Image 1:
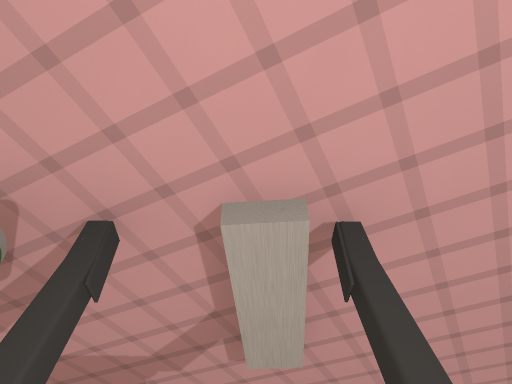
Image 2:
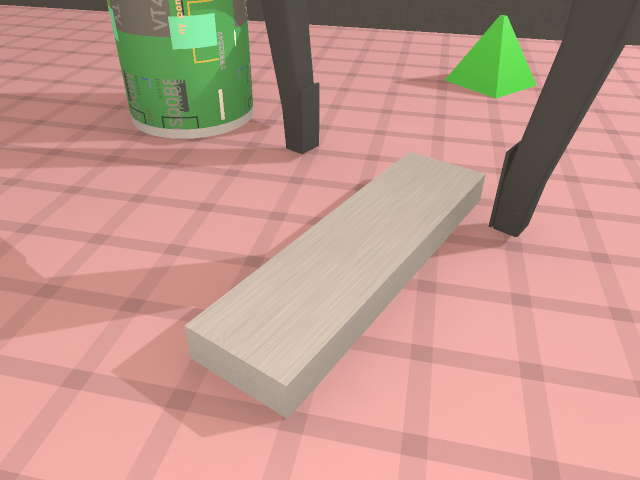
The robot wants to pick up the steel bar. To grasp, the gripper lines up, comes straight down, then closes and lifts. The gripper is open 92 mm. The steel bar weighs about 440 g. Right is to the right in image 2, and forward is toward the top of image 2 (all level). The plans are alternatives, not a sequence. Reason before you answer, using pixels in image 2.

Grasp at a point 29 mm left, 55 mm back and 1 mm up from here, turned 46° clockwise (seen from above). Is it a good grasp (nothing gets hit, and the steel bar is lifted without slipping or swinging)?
Open fingertips: (315, 189) and (341, 361)
Their height above the table: 5 mm
Way in: a finger hits the steel bar at (327, 342).
Answer: No

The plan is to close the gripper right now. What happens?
Open fingertips: (311, 150) and (495, 219)
Their height above the table: 4 mm
Way in: clear.
The fingers overlap it by 9 mm from their tips.
Width at the pads: 37 mm
Once gripped, the pads press on it about 10° from head-on.
Weight: about 440 g
Center of mass: (364, 249), 51 mm horizontally from the middle of where it's gripped
That's more twist than the pads can resist.
Answer: It swings in the fingers, since they grip too far from its center of mass.

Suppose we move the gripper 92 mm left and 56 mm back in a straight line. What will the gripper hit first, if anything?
Path of the gripper's tip: (393, 181) to (140, 260)
Height above the table: 4 mm to 4 mm
After 28 mm, a finger hits the steel bar at (434, 228).
Answer: The steel bar

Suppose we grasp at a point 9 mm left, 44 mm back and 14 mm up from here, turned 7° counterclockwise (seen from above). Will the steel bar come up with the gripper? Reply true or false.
Open fingertips: (278, 171) and (522, 252)
Their height above the table: 18 mm
Way in: clear.
Between the pads: nothing. They close 5 mm short of it.
Answer: false

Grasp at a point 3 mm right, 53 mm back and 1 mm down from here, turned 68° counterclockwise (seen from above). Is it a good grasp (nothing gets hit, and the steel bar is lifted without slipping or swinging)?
Open fingertips: (300, 300) and (518, 224)
Their height above the table: 3 mm
Way in: a finger hits the steel bar at (288, 268).
Answer: No.
